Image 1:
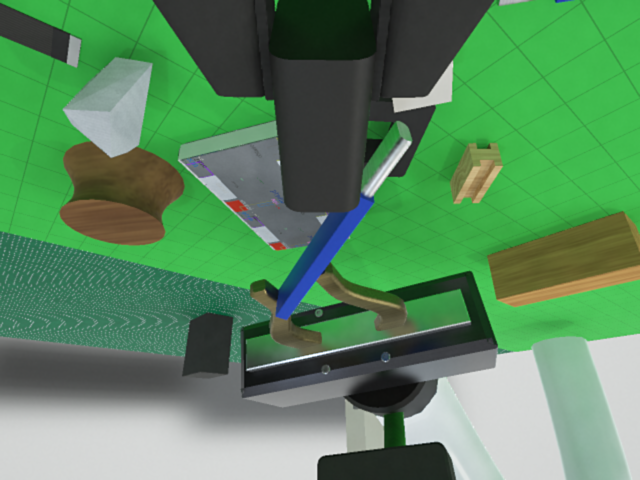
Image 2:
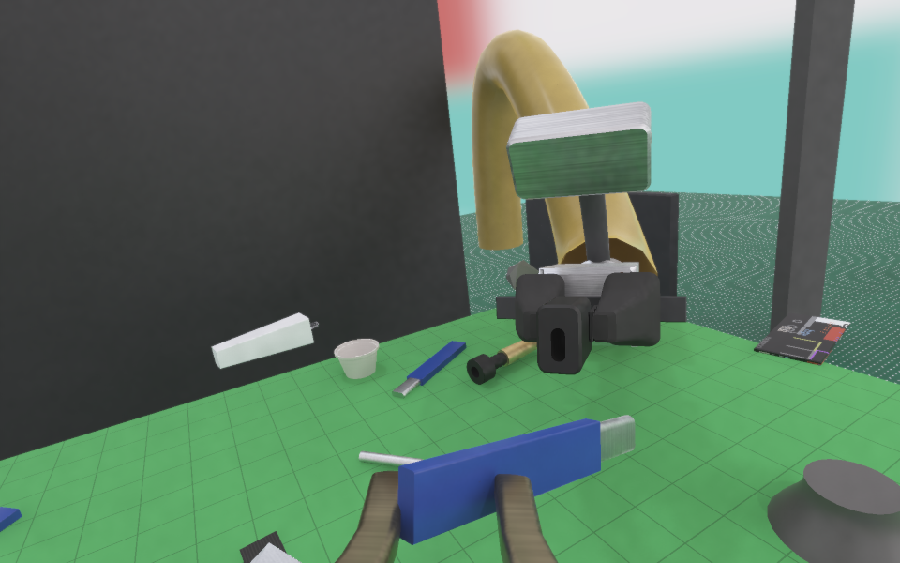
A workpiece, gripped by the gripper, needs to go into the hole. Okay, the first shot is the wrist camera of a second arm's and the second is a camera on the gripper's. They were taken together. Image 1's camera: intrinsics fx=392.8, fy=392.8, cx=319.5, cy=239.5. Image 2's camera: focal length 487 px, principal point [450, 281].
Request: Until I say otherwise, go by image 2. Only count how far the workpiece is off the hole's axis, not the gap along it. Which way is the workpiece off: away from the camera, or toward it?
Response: away
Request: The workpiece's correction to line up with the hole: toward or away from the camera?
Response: Toward
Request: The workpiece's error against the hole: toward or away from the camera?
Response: Away
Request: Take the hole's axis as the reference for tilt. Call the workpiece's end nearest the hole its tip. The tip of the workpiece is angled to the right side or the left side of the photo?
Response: It is angled to the right side.
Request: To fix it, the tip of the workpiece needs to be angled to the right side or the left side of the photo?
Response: It needs to be angled to the left side.
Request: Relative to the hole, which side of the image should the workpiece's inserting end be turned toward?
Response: Left
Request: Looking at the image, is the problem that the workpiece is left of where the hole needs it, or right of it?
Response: It's right of it.
